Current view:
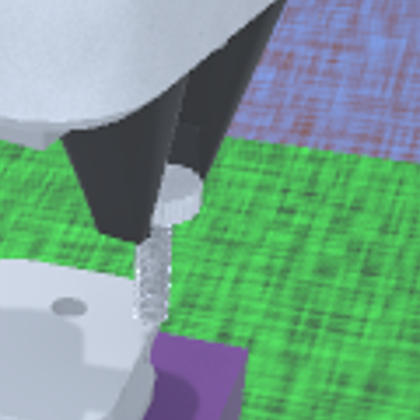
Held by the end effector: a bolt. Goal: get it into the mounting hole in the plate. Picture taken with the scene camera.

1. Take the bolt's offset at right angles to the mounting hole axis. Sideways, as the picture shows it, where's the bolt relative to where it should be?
Too far right
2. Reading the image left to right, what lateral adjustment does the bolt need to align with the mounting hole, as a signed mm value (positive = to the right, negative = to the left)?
-18 mm
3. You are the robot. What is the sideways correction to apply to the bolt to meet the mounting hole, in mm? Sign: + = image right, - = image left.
-18 mm
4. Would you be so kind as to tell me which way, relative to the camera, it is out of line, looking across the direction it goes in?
Toward the camera
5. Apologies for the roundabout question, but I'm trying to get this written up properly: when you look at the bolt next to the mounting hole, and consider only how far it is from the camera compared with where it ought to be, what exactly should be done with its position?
Move it farther from the camera
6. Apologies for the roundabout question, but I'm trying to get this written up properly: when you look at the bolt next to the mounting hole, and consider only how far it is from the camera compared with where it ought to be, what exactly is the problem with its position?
It's too close to the camera
